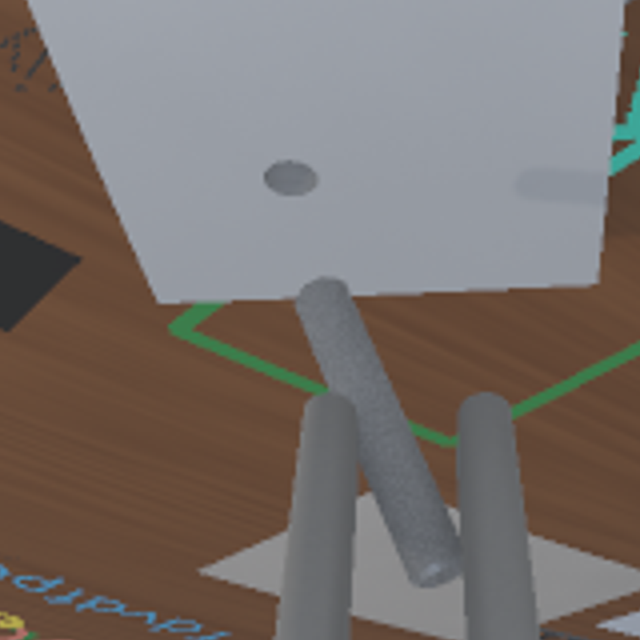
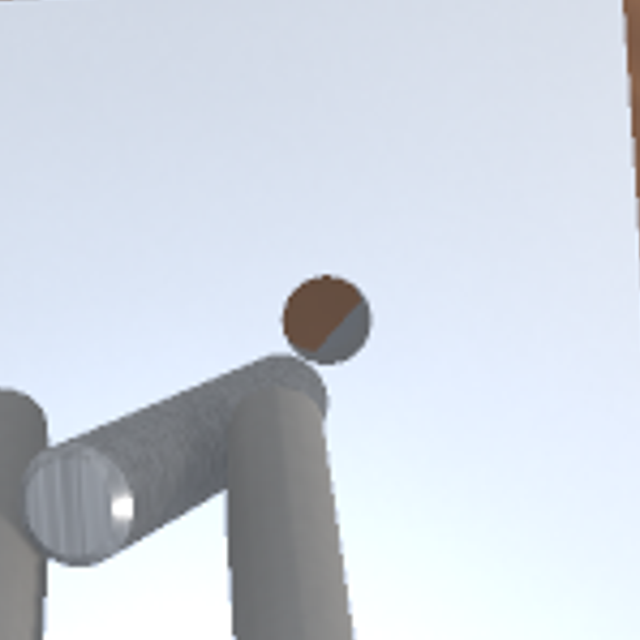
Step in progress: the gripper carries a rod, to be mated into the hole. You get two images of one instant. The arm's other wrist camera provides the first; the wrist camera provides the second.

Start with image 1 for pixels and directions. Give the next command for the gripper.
Swing the rod's back end 22° to the left, pivoting on its tip. Move the rod 4 mm to the left and 3 mm further from the camera. Then guide it straight in.
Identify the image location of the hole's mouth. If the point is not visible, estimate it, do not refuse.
[291, 178]
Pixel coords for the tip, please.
[318, 291]
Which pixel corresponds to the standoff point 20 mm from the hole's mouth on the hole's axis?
[278, 337]
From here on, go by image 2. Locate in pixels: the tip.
[286, 399]
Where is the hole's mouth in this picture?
[326, 320]
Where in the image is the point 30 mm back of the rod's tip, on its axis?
[77, 504]
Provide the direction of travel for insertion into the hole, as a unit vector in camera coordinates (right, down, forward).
[0.01, -0.03, 1.00]
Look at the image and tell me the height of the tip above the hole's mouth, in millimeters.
16 mm
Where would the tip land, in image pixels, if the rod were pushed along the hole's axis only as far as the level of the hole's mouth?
[267, 355]
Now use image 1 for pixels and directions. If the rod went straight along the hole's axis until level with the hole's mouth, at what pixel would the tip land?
[326, 164]
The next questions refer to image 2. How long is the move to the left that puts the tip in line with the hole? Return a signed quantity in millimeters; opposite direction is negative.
-4
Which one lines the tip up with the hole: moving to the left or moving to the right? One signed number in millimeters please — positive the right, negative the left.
4
